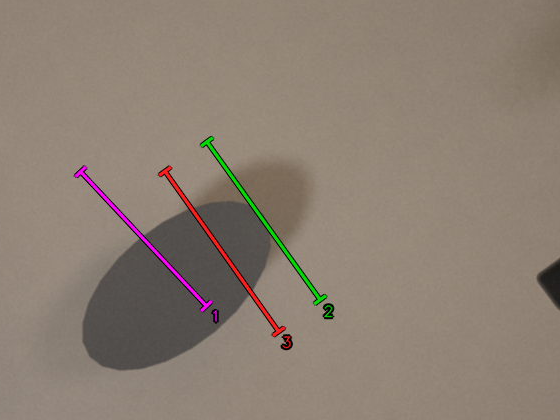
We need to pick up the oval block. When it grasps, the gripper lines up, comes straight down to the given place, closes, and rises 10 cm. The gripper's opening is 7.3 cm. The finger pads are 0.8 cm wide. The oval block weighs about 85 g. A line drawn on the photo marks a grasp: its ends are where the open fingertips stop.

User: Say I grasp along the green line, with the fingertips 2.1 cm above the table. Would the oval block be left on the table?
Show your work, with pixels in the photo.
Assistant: Open fingertips: (206, 141) and (320, 299)
Way in: clear.
The fingers overlap it by 2.0 cm from their tips.
They only catch its edge, so the first finger pushes it aside.
Answer: Yes
